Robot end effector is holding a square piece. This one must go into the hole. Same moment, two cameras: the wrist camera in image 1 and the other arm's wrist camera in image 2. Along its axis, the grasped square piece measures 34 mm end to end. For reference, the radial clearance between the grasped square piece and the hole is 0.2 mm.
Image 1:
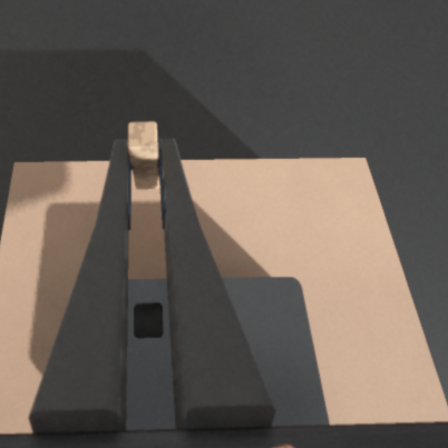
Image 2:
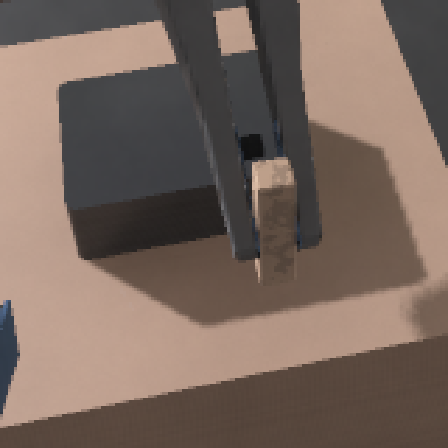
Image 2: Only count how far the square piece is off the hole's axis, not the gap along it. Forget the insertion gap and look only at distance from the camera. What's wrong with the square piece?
Too close to the camera.
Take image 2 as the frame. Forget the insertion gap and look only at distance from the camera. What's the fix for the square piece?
Move it away from the camera.
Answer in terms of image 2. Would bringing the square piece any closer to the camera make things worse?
Yes
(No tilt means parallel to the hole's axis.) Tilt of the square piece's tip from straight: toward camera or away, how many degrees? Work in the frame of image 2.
Away, 3°
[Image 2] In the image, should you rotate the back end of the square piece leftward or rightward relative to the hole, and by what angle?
Leftward, 3°
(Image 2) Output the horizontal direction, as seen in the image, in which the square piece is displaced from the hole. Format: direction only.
right
